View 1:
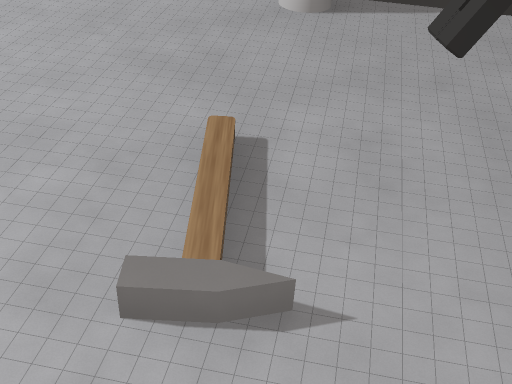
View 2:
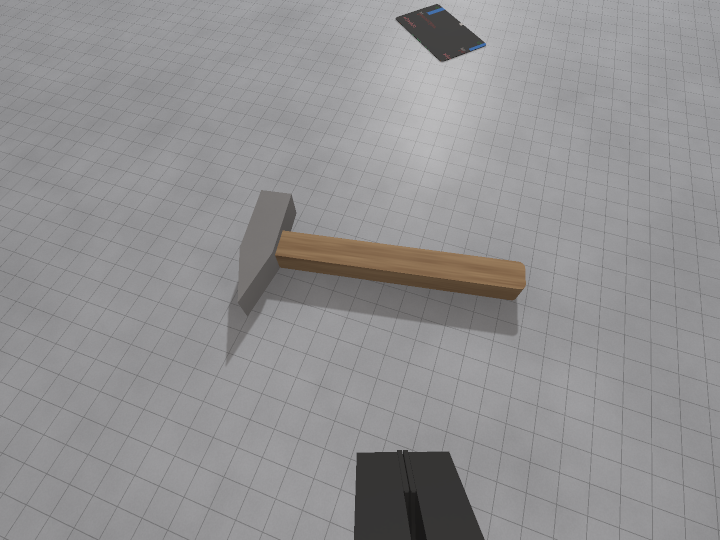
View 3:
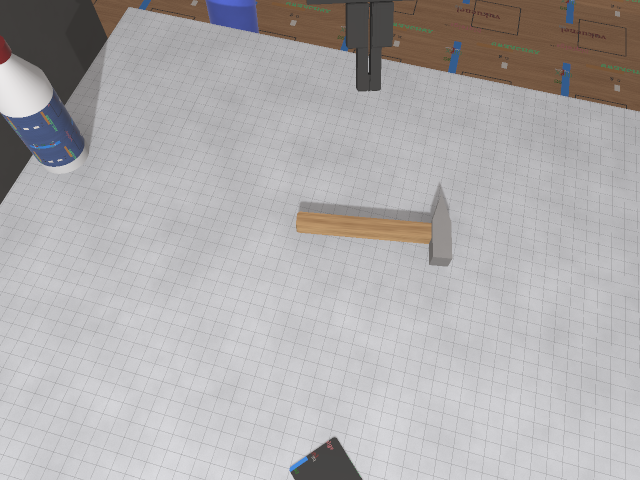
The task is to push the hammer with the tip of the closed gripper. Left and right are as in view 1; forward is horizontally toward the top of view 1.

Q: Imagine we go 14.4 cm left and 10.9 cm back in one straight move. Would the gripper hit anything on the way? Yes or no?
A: No
